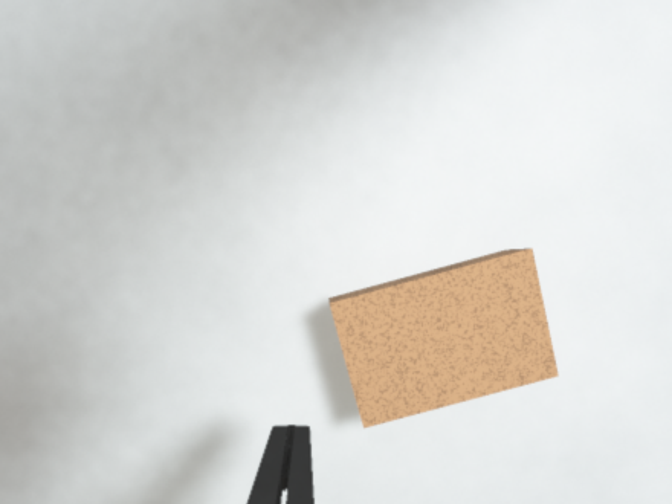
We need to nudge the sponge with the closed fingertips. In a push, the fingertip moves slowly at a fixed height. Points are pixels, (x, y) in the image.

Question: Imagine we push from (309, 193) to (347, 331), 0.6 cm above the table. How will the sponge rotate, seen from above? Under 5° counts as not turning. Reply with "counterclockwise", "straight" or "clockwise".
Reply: counterclockwise
